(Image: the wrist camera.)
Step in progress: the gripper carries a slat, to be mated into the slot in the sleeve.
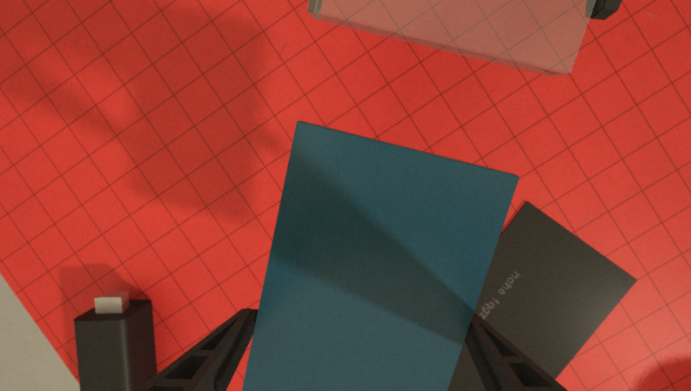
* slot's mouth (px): [434, 45]
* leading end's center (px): [406, 147]
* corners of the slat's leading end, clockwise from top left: [296, 120], [300, 120], [515, 173], [519, 176]
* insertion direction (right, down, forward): [0.24, -0.95, -0.20]
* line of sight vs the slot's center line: 80°
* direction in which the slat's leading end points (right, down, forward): [0.23, -0.95, -0.20]
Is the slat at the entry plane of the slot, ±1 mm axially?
no
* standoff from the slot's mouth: 21.6 mm
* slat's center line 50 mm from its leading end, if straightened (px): [353, 346]
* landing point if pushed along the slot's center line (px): [434, 45]
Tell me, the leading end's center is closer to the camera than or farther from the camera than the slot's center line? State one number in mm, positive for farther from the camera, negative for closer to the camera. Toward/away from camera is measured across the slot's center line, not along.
0.1
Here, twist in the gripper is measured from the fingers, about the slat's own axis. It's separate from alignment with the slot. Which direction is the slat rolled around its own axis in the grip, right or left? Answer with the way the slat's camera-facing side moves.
left
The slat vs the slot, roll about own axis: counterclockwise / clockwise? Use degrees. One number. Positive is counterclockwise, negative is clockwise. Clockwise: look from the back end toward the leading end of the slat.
0
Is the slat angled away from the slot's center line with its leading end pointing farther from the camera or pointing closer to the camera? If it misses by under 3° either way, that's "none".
none
